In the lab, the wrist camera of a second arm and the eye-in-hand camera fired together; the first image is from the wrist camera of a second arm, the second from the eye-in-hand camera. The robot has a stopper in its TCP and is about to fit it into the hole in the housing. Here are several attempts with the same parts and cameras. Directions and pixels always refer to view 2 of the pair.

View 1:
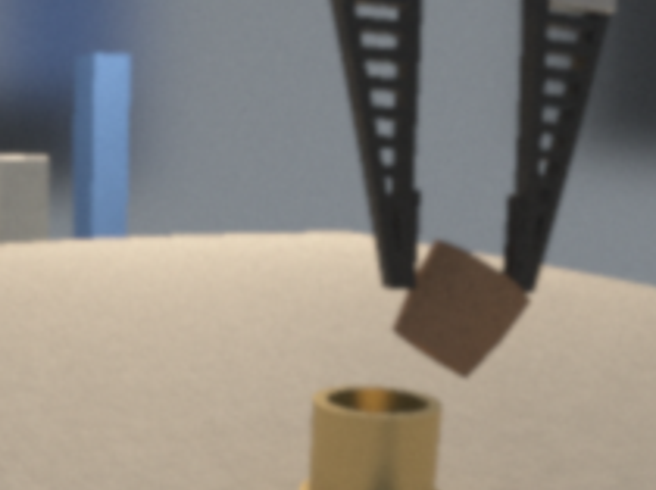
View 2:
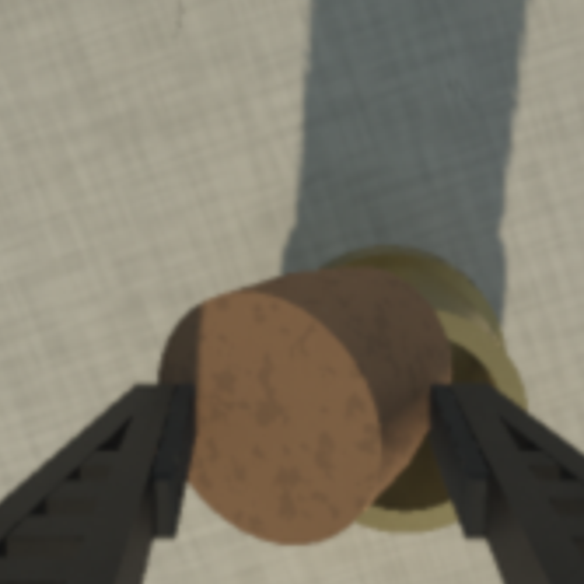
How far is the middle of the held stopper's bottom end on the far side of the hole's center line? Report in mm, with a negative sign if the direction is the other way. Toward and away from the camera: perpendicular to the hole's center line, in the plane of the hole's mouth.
-15.4
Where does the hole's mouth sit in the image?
x=408, y=423
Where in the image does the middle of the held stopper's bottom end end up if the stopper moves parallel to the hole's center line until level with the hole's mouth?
x=360, y=319

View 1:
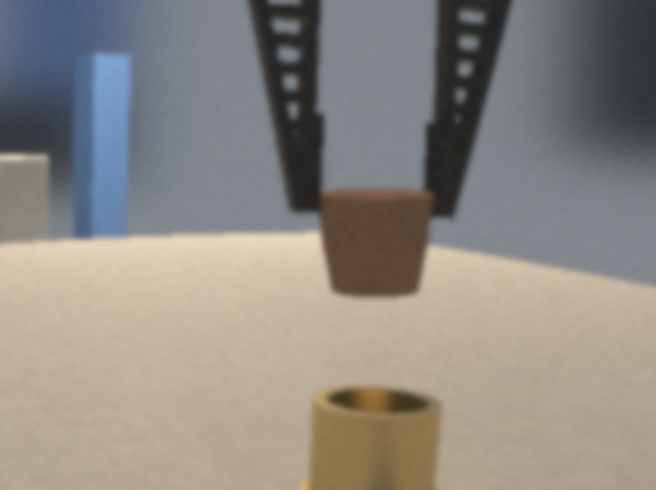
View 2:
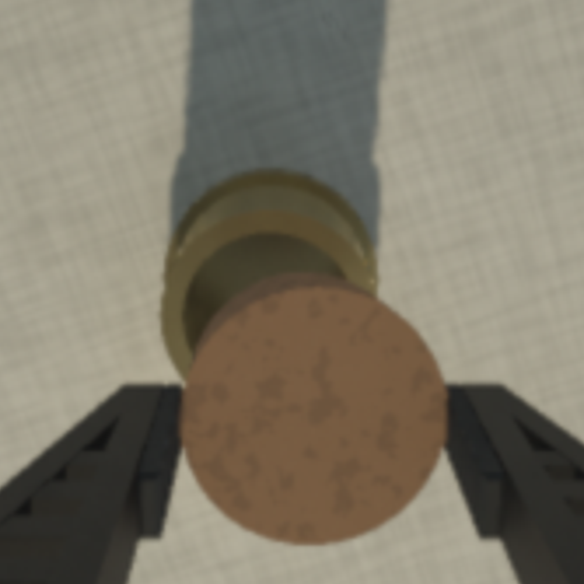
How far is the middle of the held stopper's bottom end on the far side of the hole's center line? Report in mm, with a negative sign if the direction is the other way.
-2.8
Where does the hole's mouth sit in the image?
x=269, y=318
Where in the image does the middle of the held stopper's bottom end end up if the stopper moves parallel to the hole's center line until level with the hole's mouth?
x=292, y=299

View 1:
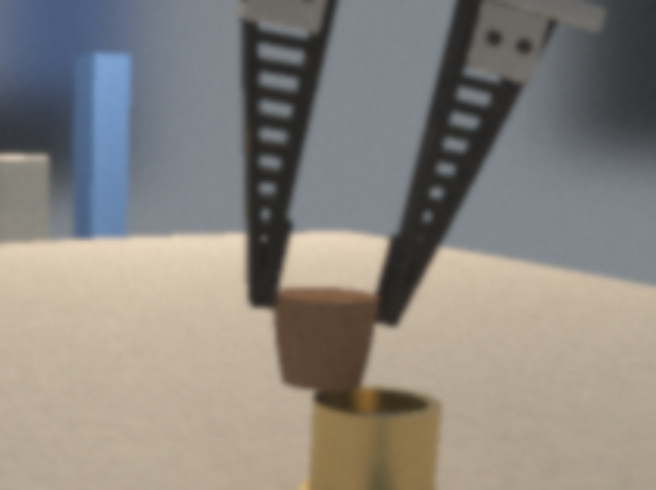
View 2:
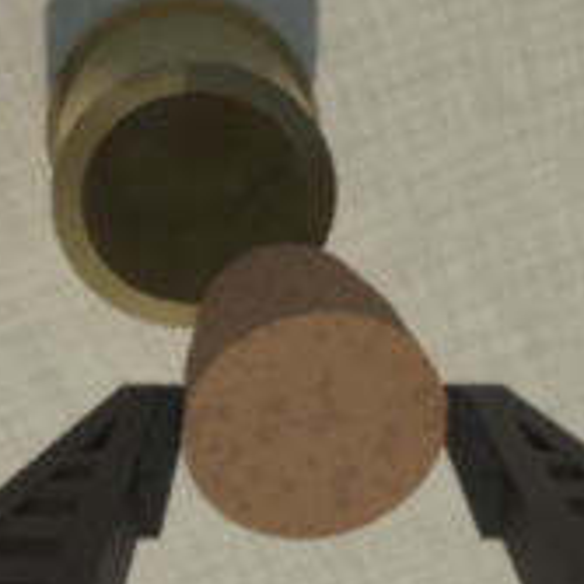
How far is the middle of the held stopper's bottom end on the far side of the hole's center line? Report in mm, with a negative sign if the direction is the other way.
16.7
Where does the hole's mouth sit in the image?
x=196, y=202
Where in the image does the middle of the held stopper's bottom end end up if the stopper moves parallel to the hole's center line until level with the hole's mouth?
x=283, y=319
